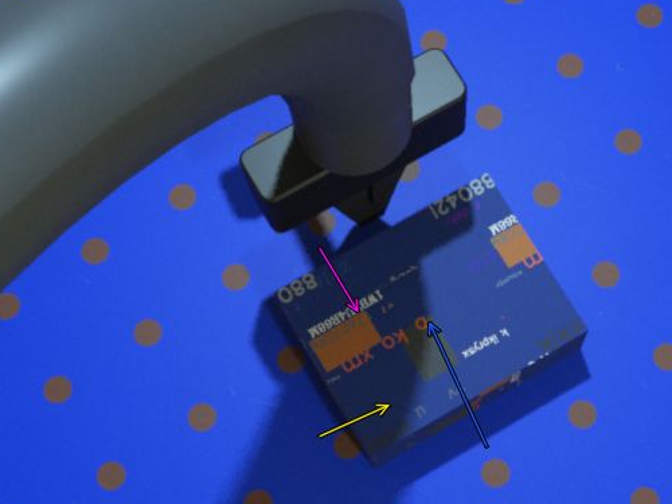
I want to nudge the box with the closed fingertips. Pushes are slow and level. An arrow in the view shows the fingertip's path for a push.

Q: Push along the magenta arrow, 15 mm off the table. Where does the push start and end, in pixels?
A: From (319, 248) to (357, 310)

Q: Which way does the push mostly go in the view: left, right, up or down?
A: down

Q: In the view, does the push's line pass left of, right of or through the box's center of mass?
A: Left of it

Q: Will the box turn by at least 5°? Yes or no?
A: Yes
